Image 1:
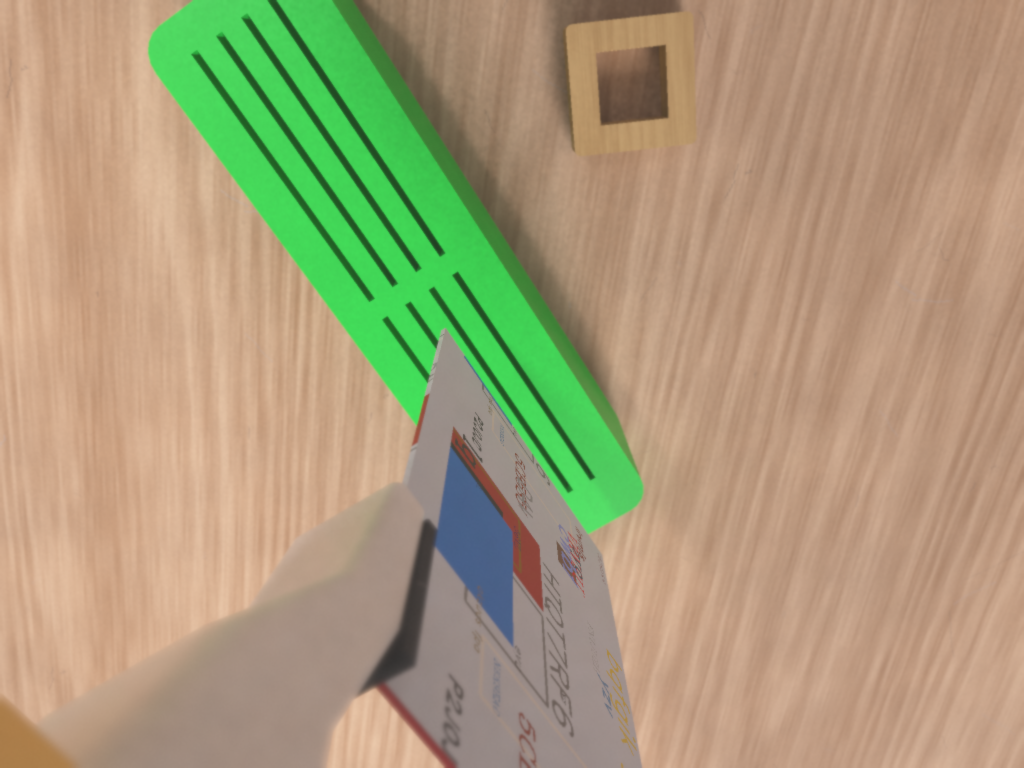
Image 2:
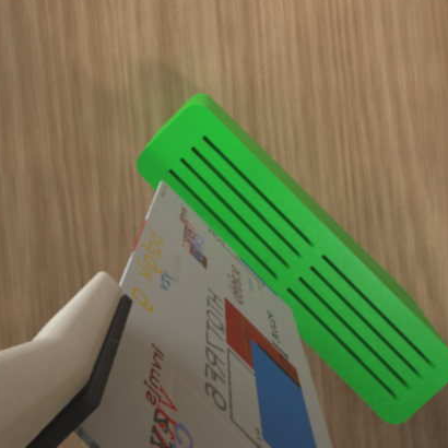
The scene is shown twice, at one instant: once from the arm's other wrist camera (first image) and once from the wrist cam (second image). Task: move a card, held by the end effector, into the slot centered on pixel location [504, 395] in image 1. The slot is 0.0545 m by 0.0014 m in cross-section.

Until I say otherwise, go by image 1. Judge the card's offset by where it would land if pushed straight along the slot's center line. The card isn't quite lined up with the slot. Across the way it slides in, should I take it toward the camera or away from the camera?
toward
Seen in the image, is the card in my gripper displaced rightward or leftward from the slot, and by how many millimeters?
Rightward, 3.5 mm
